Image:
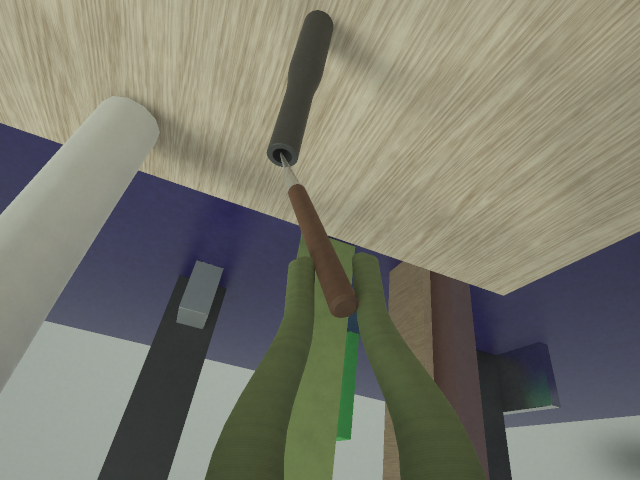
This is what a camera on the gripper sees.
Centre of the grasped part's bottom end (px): [280, 153]
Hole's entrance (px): [282, 156]
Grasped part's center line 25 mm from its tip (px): [288, 170]
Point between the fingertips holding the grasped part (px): [333, 261]
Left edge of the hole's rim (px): [272, 153]
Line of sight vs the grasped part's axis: 18 degrees
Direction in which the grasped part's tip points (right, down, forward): [-0.21, -0.50, 0.84]
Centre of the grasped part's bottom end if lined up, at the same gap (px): [281, 157]
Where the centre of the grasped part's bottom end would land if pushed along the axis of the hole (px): [281, 152]

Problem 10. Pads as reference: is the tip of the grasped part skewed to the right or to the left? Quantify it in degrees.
13 degrees left

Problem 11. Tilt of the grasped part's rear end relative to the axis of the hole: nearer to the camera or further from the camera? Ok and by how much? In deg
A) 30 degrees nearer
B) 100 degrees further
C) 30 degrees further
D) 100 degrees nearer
A

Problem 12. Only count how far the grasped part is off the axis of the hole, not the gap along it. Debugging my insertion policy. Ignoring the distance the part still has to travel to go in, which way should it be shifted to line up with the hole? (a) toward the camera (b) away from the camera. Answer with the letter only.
b

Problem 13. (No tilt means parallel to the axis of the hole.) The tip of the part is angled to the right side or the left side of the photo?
It is angled to the left side.

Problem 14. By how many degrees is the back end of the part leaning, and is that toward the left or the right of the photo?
11°, toward the right.
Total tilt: 32 degrees
